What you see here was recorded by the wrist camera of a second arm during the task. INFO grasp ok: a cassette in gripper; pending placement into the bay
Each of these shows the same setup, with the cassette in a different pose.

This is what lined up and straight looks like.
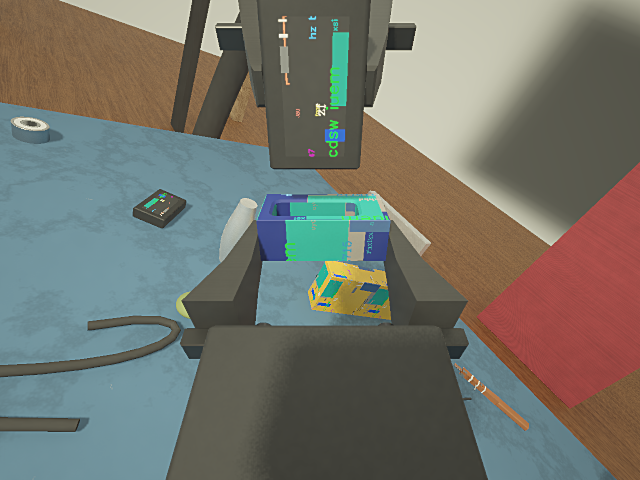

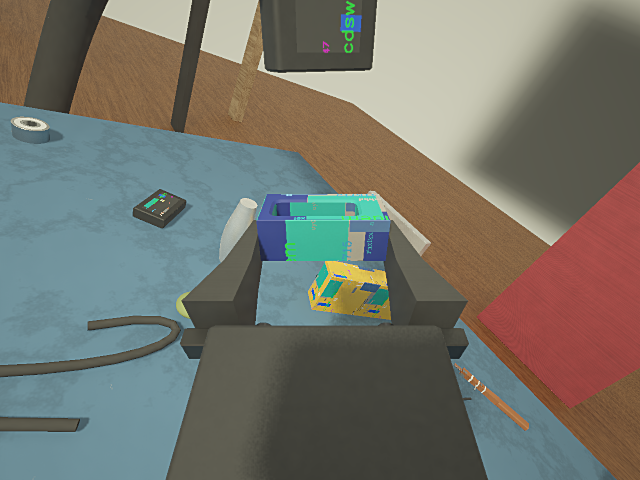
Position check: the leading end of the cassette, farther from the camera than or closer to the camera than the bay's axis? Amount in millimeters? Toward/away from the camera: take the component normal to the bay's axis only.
closer, 6 mm
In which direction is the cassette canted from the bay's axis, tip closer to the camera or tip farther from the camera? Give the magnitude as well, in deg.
0 degrees
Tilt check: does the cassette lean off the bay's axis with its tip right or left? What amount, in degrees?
0 degrees
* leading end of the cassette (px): [319, 70]
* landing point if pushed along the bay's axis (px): [319, 213]

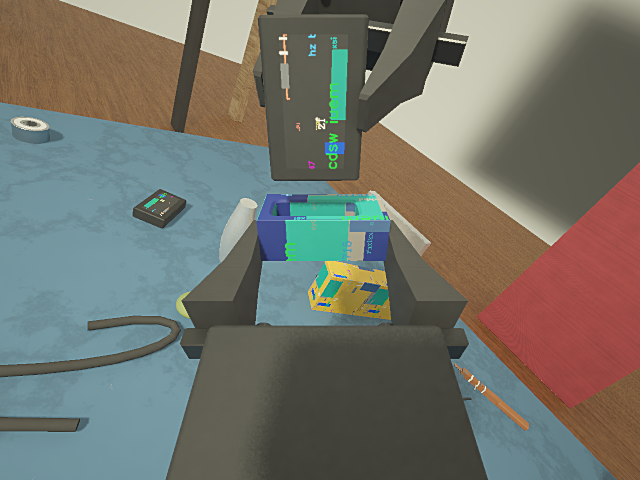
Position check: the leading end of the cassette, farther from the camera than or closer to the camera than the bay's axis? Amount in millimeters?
0 mm
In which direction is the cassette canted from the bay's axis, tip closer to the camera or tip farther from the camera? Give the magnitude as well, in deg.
0 degrees
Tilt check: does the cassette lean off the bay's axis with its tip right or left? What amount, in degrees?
0 degrees
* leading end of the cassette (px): [315, 176]
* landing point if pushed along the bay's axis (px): [315, 207]

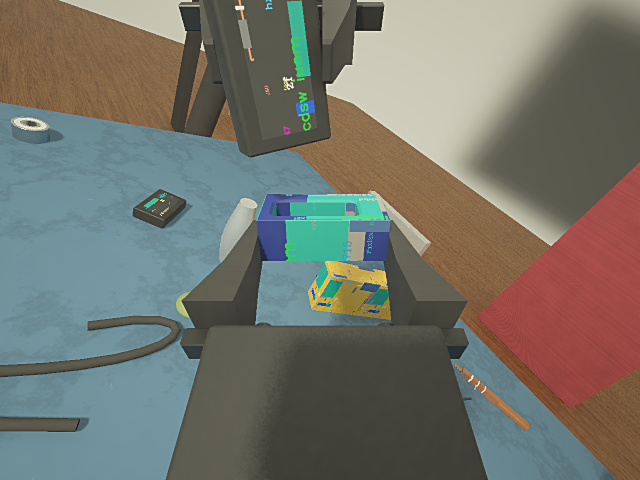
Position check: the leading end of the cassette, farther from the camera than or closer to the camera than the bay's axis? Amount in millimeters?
farther, 1 mm
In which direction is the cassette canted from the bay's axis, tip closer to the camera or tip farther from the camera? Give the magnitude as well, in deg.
closer, 2 degrees
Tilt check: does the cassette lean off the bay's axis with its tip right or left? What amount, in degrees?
right, 7 degrees
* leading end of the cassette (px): [286, 145]
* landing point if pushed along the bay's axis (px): [289, 206]

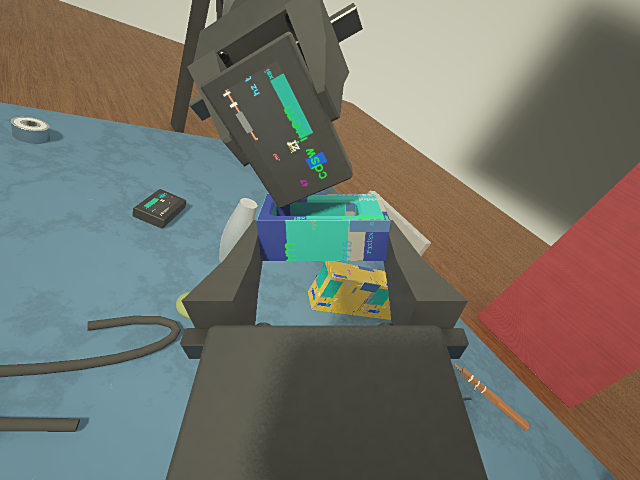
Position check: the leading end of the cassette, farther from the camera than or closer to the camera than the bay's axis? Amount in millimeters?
farther, 3 mm
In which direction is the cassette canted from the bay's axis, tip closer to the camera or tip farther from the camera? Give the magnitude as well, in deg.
farther, 4 degrees
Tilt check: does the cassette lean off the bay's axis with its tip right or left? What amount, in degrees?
right, 26 degrees
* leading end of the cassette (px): [315, 187]
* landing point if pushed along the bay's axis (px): [315, 204]

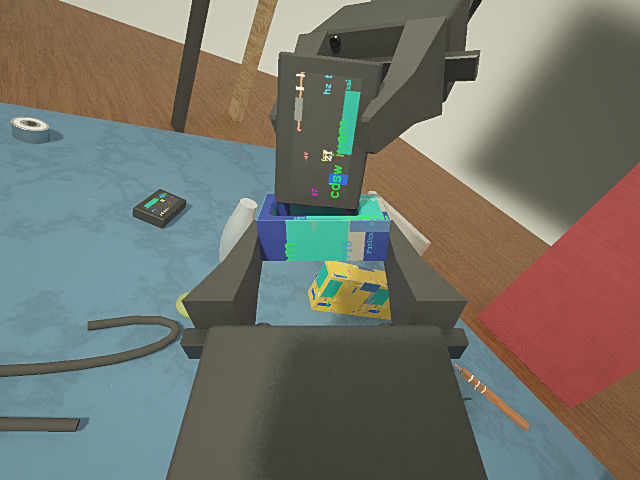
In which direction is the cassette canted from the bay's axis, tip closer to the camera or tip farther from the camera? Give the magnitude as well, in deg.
0 degrees
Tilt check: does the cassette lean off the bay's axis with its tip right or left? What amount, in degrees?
left, 6 degrees
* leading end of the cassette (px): [316, 201]
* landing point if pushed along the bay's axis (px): [316, 207]

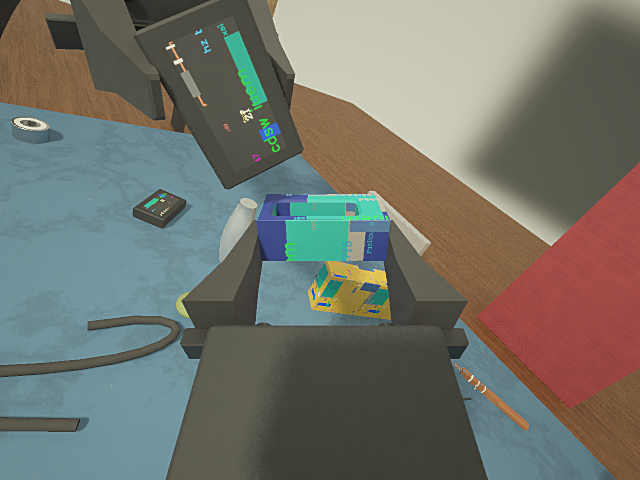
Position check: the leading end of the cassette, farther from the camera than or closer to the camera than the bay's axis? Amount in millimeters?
farther, 3 mm
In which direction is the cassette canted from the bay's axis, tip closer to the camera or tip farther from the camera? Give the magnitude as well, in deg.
farther, 7 degrees
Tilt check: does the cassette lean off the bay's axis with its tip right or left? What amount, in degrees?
right, 19 degrees
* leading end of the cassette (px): [262, 166]
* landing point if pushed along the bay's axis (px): [266, 206]

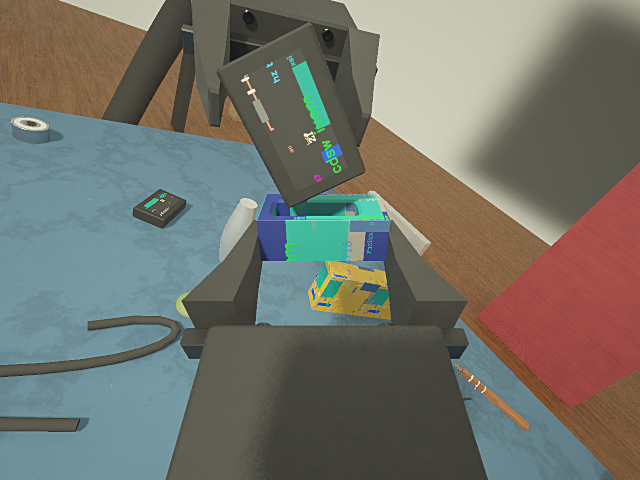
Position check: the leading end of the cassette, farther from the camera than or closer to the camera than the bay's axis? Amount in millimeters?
0 mm
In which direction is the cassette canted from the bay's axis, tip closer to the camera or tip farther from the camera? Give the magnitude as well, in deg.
0 degrees
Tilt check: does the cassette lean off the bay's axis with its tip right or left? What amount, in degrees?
right, 23 degrees
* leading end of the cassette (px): [324, 186]
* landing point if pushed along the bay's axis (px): [324, 207]
